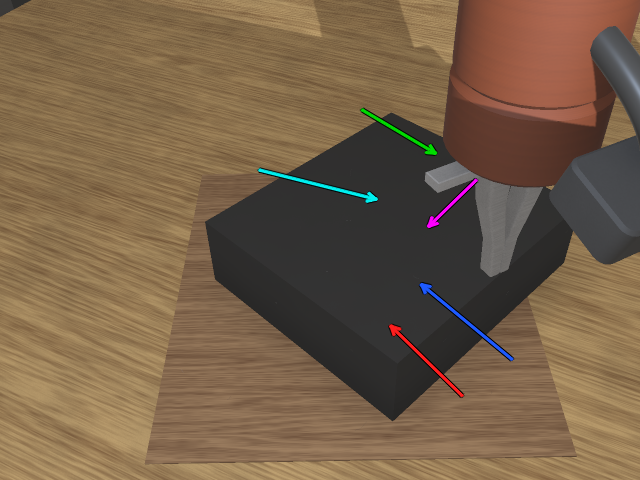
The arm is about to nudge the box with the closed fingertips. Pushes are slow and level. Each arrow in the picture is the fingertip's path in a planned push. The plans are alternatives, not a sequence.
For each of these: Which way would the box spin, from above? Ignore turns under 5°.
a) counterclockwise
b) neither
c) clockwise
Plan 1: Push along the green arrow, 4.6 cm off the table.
c
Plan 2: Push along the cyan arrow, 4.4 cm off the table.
c
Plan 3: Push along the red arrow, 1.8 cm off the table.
c
